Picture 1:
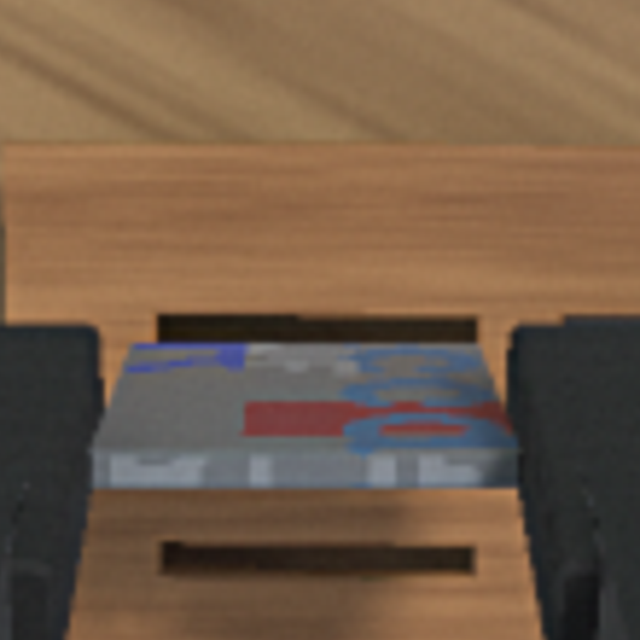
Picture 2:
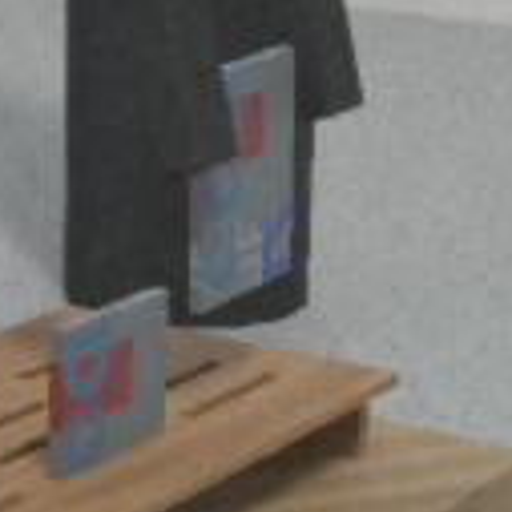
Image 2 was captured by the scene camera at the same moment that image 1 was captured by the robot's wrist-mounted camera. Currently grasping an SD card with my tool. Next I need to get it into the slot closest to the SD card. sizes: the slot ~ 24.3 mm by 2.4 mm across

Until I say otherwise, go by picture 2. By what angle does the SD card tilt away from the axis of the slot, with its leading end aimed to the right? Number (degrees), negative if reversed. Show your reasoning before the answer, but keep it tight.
Leading end at (240, 290)
30 mm back along its center line: (244, 75)
If it were straight, that would be at (249, 74)
The difference has a component of 5.5 px to the left
At about 7.61 px/mm, that's 5.5 / 7.61 = 0.7 mm
Its rear end leans asin(0.7 / 30) = 1° that way, so its leading end points to the right
So: 1
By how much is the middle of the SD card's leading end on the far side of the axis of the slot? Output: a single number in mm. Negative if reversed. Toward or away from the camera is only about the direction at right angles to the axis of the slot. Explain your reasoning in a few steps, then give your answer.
Leading end at (240, 290), slot at (229, 393)
Gap along the axis ≈ 15.0 mm
Pushed straight in, it lands at (236, 395)
Its miss has a component of 1.1 px nearer to the camera
Scale that way ≈ 2.21 px/mm
Offset = 1.1 / 2.21 = 0.5 mm
So: -0.5
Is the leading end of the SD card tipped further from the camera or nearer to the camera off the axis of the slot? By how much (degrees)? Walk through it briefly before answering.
If it were straight, the SD card would be seen about 75° from end-on
It's seen about 72° from end-on
Its rear end leans 75 - 72 = 3° nearer to the camera, so its leading end points further from the camera
So: further, 3°
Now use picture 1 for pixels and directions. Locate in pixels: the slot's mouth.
(315, 332)
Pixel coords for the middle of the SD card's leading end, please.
(305, 357)
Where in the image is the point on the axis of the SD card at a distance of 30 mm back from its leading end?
(304, 462)
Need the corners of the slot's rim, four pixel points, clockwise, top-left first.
(155, 315), (476, 317), (476, 349), (155, 346)
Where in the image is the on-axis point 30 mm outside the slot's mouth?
(294, 421)
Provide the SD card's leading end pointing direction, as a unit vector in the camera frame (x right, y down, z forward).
[0.00, -0.13, 0.99]
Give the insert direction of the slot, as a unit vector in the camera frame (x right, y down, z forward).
[0.05, -0.13, 0.99]
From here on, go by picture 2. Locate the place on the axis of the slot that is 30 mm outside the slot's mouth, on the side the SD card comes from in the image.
(237, 182)
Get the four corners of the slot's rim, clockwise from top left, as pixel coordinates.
(175, 414), (264, 371), (280, 374), (191, 417)
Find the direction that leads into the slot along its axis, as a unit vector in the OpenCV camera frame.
[0.00, 0.97, 0.24]
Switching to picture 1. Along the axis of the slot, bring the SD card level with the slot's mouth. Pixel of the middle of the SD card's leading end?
(314, 317)
